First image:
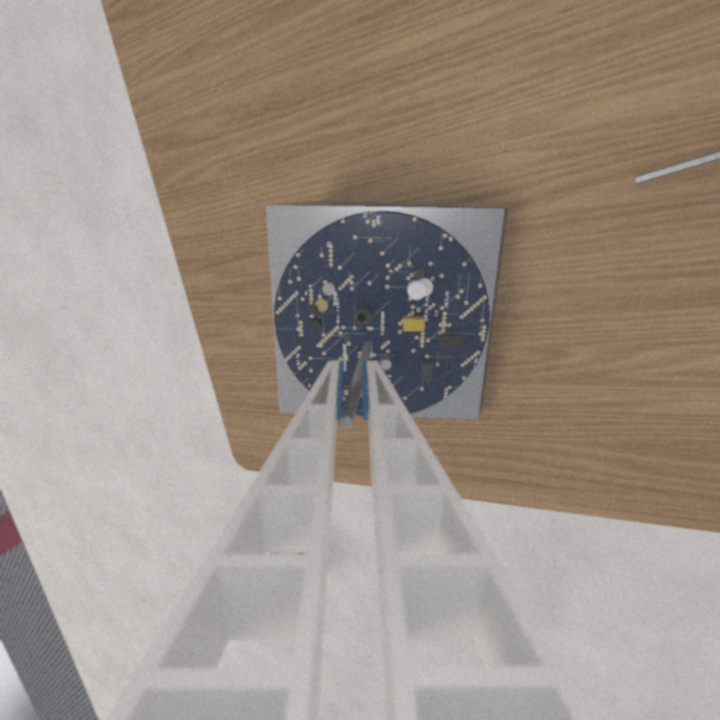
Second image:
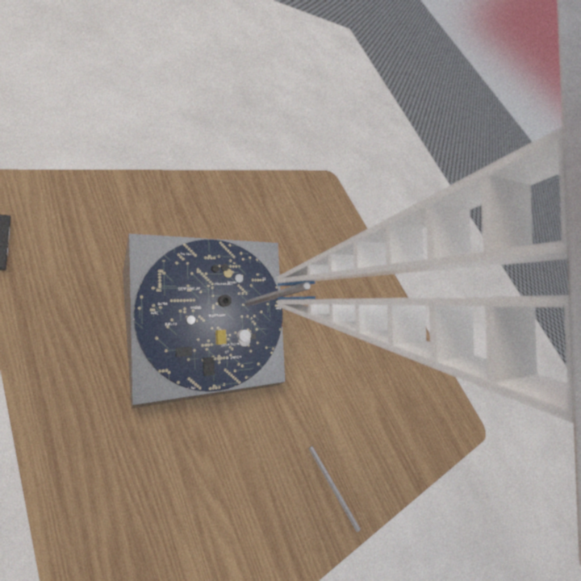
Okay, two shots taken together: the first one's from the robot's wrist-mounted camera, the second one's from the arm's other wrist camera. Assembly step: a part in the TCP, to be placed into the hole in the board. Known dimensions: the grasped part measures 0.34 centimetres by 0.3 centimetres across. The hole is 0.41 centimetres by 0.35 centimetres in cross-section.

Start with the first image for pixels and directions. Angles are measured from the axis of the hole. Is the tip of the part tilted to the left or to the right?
The tip is tilted to the right.
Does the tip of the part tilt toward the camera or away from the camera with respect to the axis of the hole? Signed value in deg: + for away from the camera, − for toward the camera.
1.5
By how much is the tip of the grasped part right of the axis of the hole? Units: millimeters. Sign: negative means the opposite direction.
3.8
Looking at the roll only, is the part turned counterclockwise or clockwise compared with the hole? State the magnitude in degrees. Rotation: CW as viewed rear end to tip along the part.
Hard to tell from this view: probably between 15.0° clockwise and 15.0° counterclockwise. I'd look again from closer, or from another side.
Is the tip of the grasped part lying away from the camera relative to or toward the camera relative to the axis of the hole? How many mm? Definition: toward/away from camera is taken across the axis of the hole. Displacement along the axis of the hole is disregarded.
0.5 mm toward
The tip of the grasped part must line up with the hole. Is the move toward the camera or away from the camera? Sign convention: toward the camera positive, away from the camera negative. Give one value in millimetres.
-0.5
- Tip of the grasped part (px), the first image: (368, 344)
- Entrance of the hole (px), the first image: (362, 317)
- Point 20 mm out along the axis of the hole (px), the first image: (359, 332)
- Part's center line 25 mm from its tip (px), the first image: (360, 371)
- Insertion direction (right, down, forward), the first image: [0.05, -0.38, 0.92]
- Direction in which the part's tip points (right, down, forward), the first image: [0.11, -0.35, 0.93]
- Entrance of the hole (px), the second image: (225, 300)
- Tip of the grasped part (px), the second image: (247, 303)
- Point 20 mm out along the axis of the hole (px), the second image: (237, 298)
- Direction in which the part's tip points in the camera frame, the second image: [-0.52, 0.15, 0.84]
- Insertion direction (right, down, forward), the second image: [-0.49, 0.09, 0.87]
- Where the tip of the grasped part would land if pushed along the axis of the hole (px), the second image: (226, 306)
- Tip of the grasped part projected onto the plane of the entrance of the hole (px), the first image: (371, 317)
